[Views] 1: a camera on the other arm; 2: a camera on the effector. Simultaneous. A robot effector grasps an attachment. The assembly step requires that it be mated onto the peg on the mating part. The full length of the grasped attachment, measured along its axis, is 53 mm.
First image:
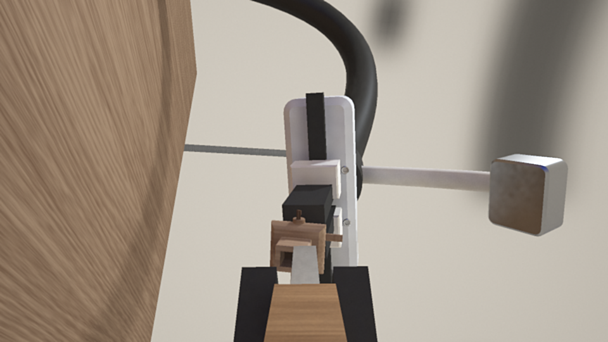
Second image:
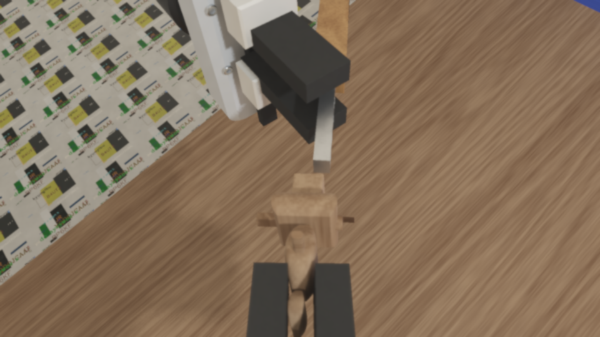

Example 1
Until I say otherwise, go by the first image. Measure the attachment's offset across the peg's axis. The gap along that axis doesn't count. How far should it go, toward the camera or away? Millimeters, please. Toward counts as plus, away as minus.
+4.3 mm
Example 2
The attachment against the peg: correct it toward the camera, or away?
toward the camera
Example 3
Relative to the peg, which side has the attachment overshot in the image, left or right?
Left
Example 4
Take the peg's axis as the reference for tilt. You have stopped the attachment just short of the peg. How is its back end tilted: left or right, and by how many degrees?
Right, 9°
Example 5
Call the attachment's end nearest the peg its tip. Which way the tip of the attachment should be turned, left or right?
It should be turned to the right.
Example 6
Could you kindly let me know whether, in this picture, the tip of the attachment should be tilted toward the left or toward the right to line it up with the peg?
The tip should be tilted toward the right.
